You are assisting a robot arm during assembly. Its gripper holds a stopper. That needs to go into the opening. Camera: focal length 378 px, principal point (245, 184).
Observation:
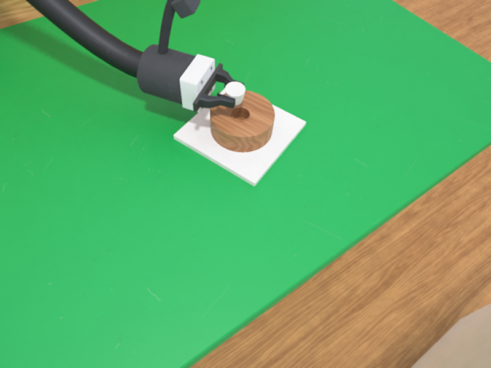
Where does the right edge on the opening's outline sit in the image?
(249, 114)

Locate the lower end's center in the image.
(234, 99)

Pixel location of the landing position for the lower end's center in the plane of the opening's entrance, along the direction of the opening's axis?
(234, 110)

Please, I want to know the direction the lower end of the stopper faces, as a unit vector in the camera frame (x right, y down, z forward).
[-0.05, 0.51, 0.86]

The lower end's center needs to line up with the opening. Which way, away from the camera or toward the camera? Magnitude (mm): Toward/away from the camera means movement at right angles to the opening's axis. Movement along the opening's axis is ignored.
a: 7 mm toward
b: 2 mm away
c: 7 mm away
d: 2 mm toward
a

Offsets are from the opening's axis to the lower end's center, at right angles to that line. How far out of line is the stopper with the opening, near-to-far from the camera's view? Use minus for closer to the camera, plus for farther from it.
+7 mm

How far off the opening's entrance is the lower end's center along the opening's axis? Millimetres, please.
22 mm

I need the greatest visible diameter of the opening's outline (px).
18 px

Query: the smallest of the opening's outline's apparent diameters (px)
13 px

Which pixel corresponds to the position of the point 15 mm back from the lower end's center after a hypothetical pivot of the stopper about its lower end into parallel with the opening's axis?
(235, 91)
